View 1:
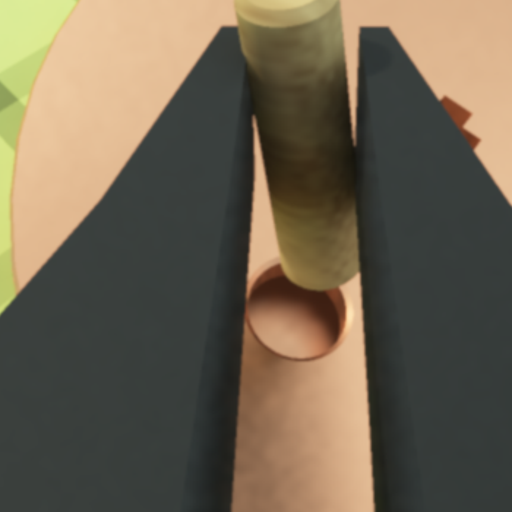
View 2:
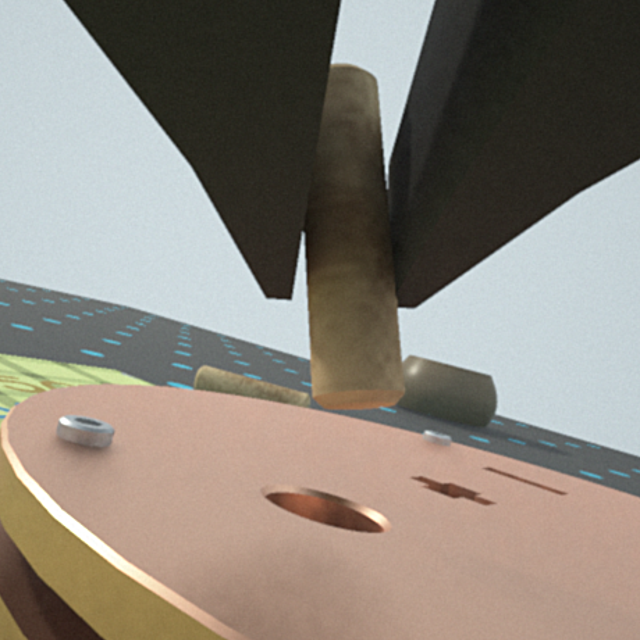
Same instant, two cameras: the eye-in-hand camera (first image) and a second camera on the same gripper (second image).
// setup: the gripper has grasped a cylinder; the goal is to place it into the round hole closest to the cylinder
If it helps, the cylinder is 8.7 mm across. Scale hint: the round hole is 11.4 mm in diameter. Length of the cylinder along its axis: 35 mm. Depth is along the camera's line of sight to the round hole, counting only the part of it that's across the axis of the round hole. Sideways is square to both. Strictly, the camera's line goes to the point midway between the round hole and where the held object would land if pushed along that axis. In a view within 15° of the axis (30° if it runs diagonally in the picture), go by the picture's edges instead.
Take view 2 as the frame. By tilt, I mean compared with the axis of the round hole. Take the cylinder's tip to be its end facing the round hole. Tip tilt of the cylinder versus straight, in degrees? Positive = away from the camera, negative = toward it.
-11°
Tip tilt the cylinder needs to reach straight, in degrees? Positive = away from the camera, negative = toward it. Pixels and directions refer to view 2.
+11°
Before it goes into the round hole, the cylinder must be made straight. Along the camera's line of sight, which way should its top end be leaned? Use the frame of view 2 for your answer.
Toward the camera
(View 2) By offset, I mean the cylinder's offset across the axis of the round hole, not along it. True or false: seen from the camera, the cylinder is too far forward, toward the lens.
False
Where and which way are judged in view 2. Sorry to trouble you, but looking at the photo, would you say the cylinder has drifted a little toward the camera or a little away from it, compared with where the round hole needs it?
away
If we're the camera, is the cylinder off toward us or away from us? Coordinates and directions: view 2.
away from us
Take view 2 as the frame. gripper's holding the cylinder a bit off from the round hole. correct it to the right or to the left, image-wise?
to the left
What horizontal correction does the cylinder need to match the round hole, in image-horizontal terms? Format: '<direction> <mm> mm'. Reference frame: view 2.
left 0.8 mm
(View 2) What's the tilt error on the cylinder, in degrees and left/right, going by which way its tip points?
18° right
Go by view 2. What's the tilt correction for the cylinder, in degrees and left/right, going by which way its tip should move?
18° left
